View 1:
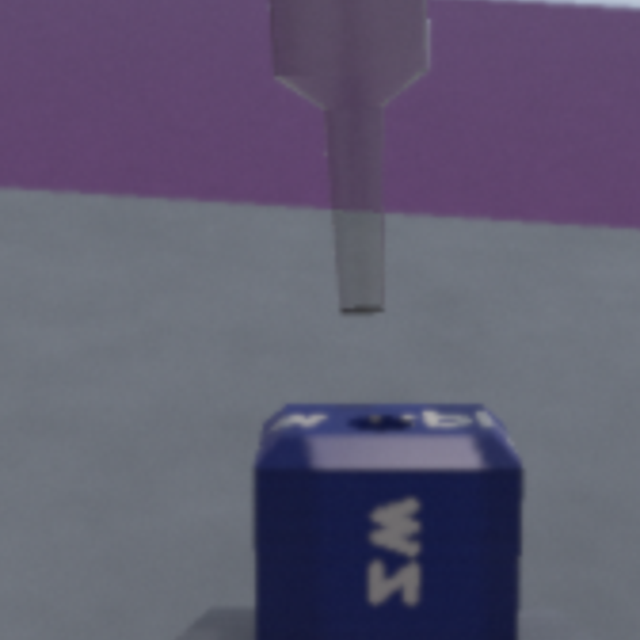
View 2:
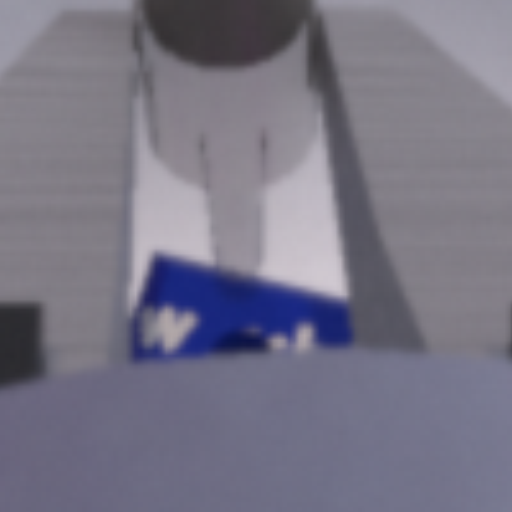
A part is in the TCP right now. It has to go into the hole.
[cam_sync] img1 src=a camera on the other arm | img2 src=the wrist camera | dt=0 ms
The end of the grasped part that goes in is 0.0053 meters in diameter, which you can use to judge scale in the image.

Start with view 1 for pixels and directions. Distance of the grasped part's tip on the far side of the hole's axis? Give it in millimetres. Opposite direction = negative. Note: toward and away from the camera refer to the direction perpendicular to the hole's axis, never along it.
4.3
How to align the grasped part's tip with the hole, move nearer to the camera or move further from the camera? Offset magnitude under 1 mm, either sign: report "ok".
nearer
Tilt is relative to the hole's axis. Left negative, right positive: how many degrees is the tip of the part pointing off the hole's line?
3°
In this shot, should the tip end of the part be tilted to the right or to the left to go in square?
It should be tilted to the left.
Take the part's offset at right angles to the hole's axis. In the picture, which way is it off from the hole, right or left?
left
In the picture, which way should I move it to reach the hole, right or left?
right
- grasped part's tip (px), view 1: x=361, y=310
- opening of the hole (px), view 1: x=380, y=423
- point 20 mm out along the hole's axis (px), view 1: x=381, y=201
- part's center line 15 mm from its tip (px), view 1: x=354, y=145
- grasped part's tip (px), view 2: x=238, y=259
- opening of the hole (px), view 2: x=242, y=361
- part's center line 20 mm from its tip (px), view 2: x=231, y=128
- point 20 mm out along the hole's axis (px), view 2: x=248, y=243
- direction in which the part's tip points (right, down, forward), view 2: [0.08, 0.68, 0.73]
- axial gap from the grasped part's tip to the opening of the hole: 9.7 mm
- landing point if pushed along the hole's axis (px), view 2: x=236, y=314
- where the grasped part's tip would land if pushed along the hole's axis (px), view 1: x=361, y=412
